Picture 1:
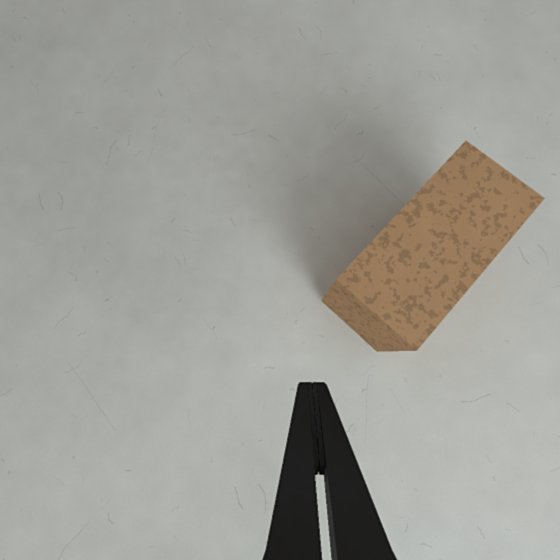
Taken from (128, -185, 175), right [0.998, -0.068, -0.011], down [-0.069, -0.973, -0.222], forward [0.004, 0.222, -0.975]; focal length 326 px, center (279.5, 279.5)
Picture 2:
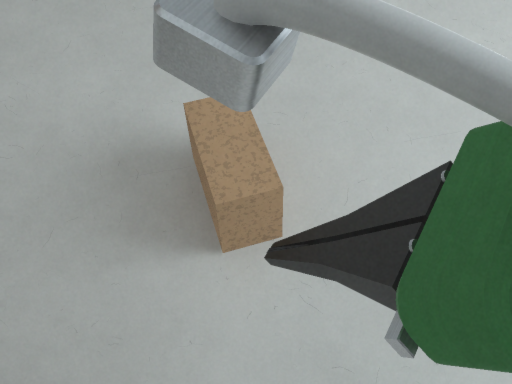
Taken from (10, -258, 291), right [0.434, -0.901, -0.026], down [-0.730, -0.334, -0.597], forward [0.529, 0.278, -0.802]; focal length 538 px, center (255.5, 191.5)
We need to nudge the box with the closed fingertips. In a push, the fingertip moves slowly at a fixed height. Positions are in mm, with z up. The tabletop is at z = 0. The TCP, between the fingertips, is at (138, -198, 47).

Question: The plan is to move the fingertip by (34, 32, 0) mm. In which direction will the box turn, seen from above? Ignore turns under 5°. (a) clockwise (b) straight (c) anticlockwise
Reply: b

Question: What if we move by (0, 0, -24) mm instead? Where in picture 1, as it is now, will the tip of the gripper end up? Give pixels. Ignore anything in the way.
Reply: (307, 380)

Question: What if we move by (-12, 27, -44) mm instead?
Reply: (277, 326)

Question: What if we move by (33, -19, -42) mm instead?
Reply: (376, 415)
